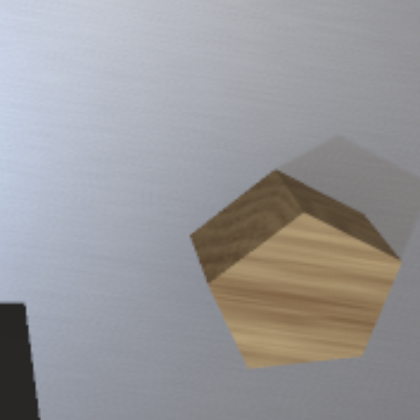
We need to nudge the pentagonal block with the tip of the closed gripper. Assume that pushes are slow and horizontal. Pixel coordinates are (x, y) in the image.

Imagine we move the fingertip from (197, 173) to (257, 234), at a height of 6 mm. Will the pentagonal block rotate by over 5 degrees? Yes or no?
No
